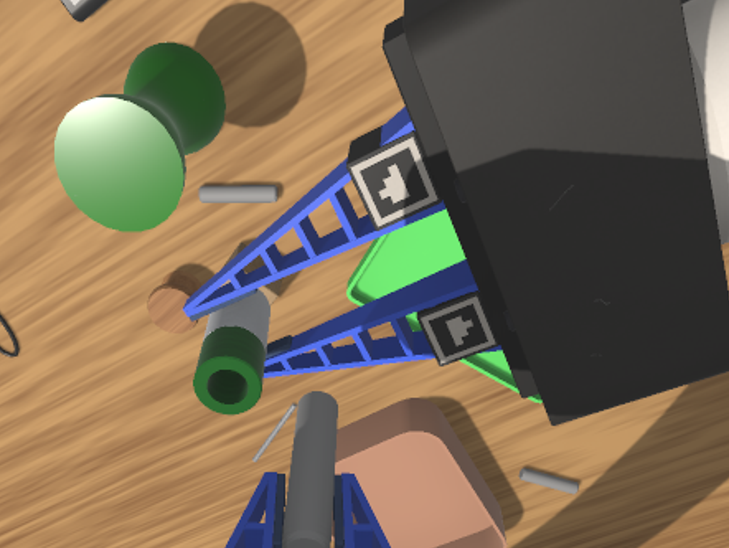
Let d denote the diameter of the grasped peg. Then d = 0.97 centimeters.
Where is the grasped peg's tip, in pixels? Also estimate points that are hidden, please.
(318, 404)

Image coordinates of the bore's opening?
(227, 387)

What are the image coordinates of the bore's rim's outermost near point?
(228, 369)

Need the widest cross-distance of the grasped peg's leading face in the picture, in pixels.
31 px

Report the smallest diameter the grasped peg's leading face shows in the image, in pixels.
25 px

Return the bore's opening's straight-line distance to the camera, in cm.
18.3 cm

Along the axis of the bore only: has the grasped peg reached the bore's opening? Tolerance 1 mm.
no

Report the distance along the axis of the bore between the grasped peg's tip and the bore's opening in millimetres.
8.1 mm

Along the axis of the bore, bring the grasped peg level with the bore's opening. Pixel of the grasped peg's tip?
(318, 386)

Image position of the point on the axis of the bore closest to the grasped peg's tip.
(224, 405)

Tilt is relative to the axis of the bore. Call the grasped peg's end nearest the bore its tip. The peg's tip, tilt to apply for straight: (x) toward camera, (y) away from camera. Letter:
y

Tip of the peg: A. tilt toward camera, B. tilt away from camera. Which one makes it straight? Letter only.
B

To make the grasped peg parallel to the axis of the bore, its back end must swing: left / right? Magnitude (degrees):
right, 3°

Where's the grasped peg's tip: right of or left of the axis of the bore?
right

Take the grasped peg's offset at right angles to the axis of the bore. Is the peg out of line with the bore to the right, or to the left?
right

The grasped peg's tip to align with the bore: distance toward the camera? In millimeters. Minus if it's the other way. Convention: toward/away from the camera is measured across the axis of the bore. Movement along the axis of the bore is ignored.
-2.7

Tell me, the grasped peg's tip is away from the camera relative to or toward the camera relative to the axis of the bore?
toward
